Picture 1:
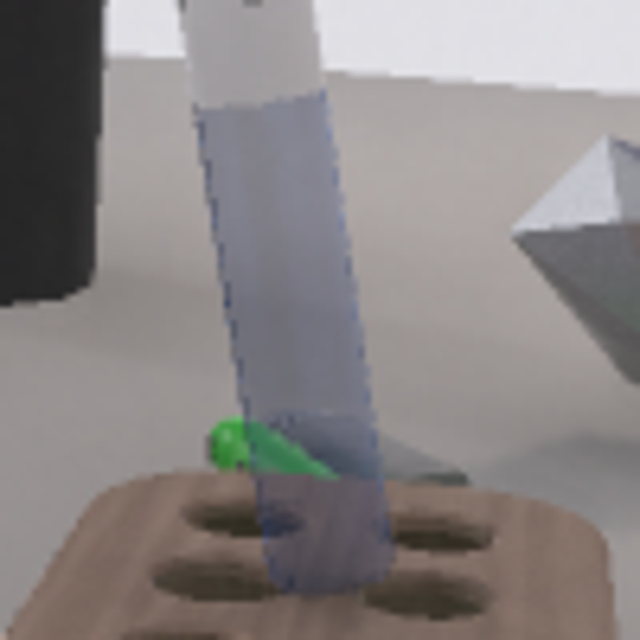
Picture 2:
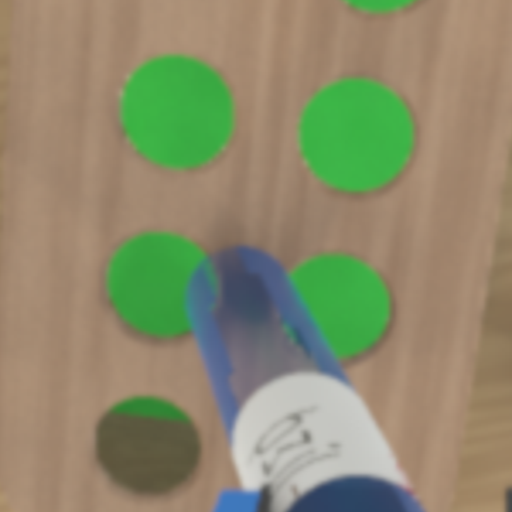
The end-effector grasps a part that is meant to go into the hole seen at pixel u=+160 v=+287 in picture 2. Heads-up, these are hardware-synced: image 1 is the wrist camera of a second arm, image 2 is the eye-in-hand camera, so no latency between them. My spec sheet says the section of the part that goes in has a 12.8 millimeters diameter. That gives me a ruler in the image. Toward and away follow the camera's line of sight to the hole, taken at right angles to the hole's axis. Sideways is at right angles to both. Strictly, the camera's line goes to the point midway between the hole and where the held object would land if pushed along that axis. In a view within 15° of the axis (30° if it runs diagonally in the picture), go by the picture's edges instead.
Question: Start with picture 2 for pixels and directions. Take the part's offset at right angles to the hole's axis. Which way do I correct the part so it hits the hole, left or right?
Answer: left

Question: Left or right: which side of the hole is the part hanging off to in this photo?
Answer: right

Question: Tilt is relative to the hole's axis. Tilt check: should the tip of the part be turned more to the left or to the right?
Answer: right

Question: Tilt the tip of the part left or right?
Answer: Right

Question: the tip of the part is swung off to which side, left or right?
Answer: left

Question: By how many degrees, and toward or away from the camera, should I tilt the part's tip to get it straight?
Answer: 5 degrees, toward the camera.

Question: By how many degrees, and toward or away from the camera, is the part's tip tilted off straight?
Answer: 5 degrees, away from the camera.
